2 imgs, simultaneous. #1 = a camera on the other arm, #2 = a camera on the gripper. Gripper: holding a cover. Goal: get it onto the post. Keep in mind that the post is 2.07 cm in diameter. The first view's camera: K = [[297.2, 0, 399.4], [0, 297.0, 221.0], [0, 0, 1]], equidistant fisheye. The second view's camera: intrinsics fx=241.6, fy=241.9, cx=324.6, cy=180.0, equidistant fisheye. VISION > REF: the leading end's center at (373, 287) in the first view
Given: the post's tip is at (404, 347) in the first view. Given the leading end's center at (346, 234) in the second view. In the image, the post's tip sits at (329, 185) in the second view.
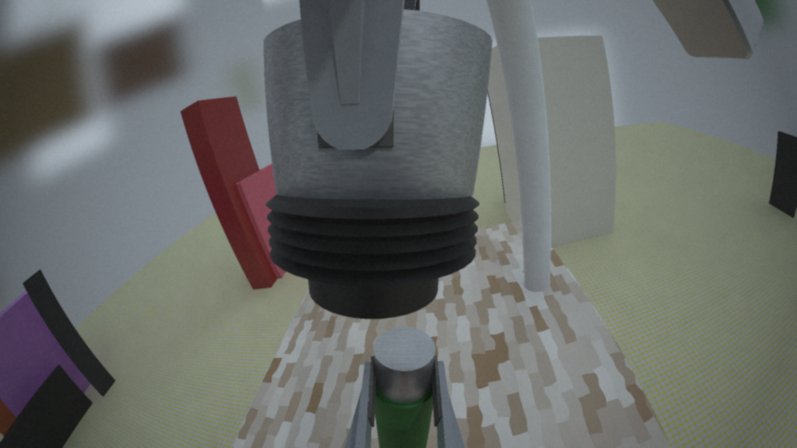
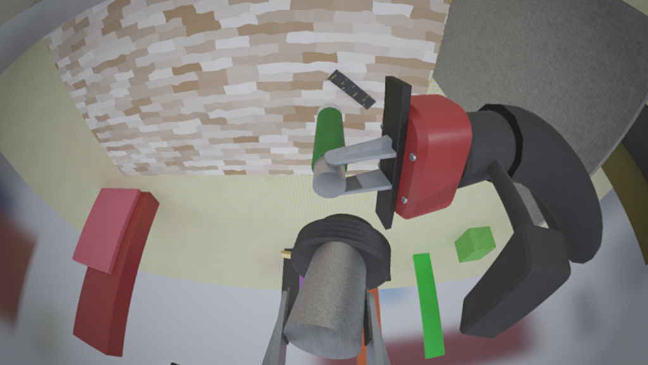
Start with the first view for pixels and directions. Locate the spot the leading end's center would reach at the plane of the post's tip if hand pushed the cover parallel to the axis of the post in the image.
(378, 367)
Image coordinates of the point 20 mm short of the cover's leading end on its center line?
(372, 207)
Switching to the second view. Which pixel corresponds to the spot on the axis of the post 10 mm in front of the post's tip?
(329, 196)
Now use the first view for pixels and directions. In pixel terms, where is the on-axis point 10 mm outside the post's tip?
(404, 325)
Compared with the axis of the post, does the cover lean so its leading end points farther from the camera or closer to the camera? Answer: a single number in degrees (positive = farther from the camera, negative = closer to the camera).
-11
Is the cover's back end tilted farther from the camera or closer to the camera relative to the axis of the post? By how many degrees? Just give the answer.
11 degrees farther
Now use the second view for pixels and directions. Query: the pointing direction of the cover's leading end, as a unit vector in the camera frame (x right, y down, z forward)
[0.20, -0.60, 0.77]
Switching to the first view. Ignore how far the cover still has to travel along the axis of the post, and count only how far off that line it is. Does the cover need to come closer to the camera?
No.
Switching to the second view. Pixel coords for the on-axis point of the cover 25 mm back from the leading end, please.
(338, 273)
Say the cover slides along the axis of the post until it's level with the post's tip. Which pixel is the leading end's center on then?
(344, 195)
